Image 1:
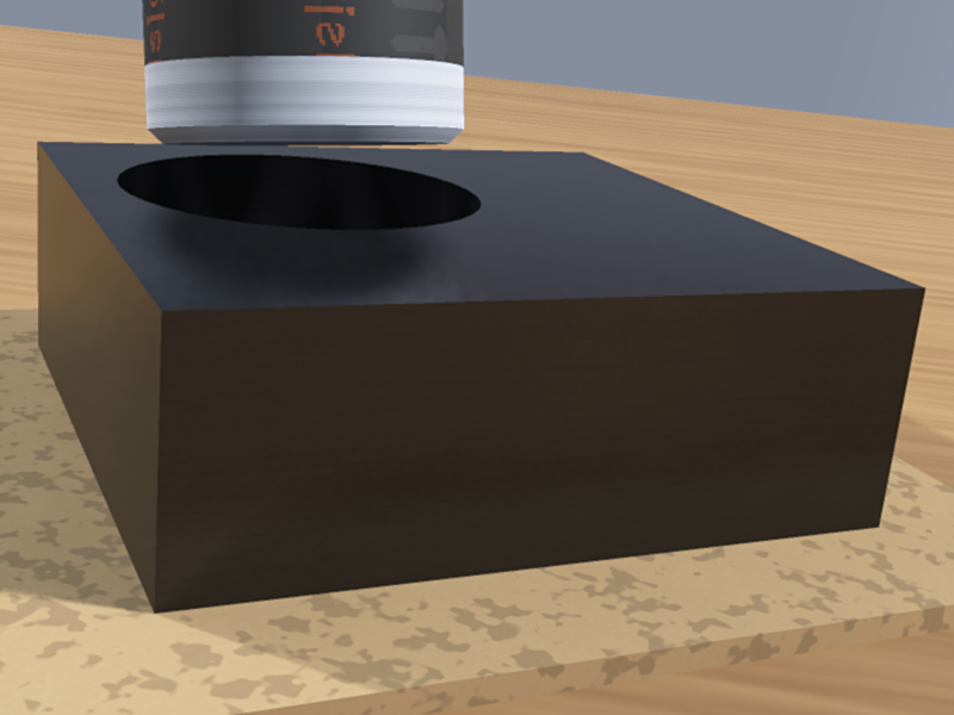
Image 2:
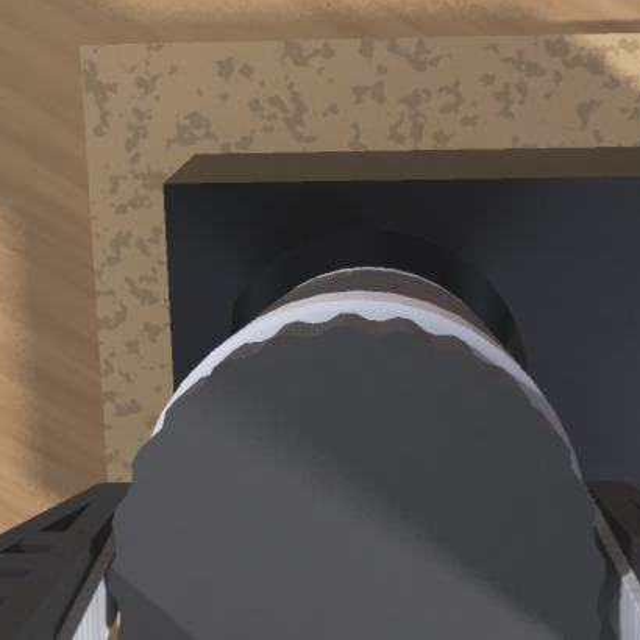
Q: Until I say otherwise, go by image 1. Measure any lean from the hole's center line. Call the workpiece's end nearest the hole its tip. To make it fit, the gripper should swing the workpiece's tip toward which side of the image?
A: Left

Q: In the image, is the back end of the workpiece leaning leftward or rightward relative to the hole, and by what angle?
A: Leftward, 4°

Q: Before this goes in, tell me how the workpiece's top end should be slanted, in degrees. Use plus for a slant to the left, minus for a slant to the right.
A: -4°

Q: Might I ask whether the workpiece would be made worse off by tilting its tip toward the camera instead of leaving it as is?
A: Yes

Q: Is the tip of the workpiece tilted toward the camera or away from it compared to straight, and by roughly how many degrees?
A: Toward the camera, 10°

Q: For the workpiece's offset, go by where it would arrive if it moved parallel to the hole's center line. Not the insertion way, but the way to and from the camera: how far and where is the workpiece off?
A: 1.2 mm too close to the camera

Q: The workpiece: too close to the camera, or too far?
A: Too close

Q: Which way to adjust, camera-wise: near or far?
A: Far.
